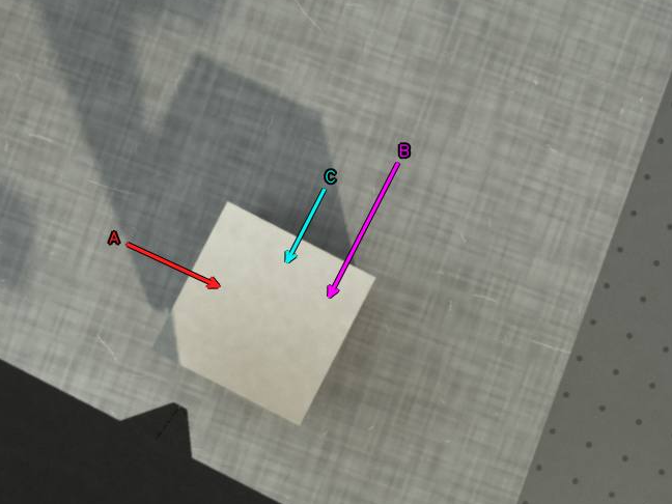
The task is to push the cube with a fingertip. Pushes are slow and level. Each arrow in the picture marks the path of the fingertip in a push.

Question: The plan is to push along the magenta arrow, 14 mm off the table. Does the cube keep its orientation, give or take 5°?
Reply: No
